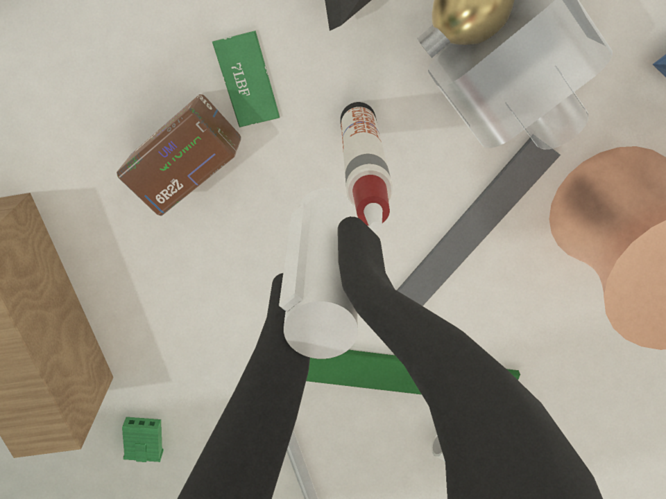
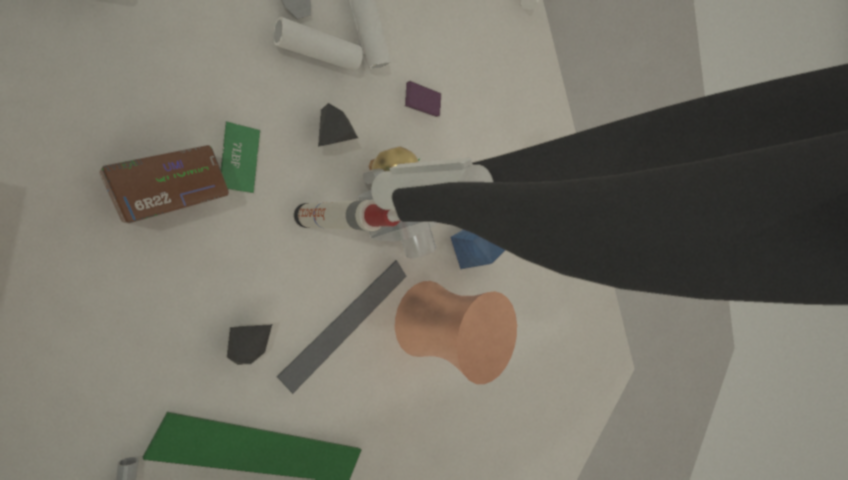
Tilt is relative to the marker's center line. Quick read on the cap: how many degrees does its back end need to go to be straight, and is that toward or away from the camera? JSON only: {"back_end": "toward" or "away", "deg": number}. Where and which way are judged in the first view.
{"back_end": "toward", "deg": 3}
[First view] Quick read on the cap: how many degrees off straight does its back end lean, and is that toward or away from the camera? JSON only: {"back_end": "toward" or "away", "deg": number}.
{"back_end": "away", "deg": 3}
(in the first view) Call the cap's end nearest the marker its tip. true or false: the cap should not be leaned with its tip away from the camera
false
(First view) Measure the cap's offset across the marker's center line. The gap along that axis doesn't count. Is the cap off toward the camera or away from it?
toward
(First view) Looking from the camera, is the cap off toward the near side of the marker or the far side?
Near side
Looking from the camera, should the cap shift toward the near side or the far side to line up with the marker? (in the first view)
Far side
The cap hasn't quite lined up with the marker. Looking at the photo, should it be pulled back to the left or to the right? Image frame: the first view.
It should be pulled back to the right.
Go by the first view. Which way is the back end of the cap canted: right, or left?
It's canted left.
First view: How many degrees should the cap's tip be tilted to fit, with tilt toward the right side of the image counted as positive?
-2°
